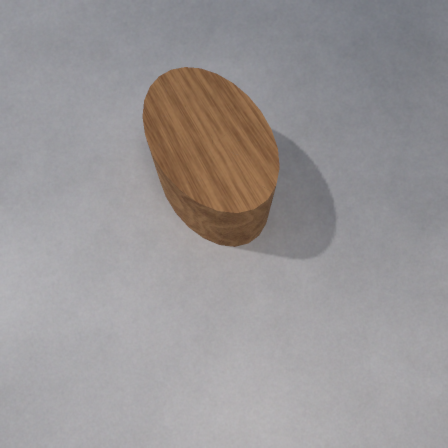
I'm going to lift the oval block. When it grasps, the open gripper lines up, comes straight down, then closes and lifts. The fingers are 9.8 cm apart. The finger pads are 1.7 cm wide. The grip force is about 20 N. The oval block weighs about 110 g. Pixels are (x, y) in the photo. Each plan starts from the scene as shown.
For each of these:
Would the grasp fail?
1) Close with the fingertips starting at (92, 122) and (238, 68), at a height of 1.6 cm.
Yes.
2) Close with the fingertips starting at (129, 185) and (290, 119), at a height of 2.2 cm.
No.
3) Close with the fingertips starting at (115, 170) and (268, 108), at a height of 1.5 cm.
No.
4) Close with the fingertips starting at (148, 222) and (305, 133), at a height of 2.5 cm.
No.
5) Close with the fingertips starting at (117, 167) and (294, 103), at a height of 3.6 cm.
No.
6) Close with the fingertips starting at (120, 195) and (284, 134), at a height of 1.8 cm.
No.
